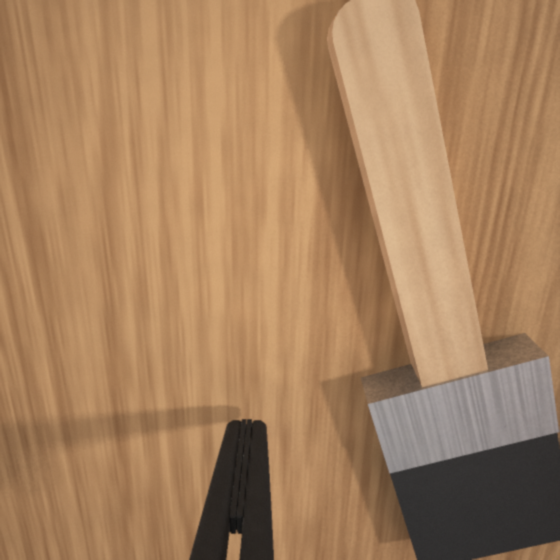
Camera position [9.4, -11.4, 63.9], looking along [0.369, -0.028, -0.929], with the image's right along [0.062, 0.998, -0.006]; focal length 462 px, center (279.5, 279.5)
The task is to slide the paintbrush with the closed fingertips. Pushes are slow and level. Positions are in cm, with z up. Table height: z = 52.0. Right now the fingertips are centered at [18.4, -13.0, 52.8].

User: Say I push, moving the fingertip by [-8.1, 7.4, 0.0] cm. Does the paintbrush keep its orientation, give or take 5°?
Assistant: No.
